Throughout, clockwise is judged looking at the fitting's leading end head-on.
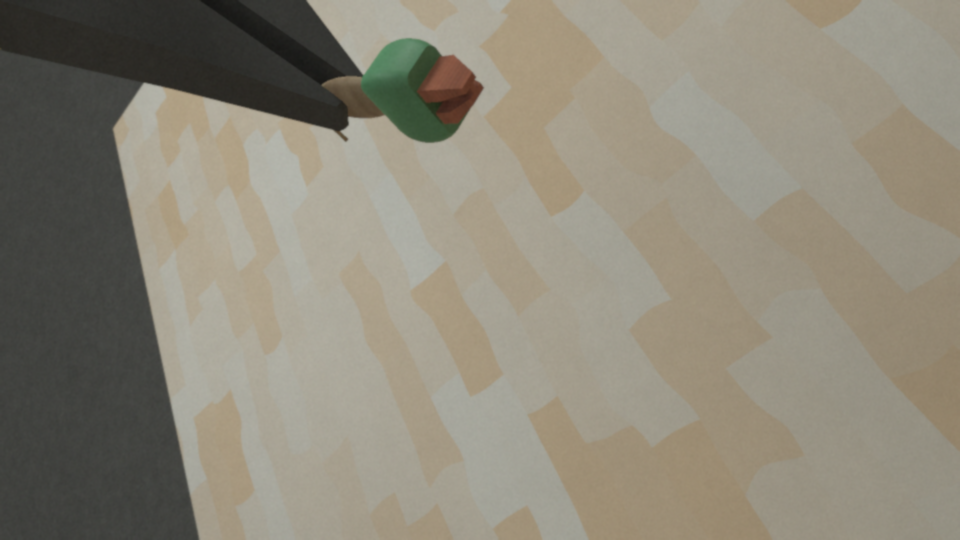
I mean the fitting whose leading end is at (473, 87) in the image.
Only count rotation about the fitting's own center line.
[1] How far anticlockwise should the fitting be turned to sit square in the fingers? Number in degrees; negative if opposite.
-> -14.0
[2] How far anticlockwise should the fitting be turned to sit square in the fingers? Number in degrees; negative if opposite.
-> -14.0
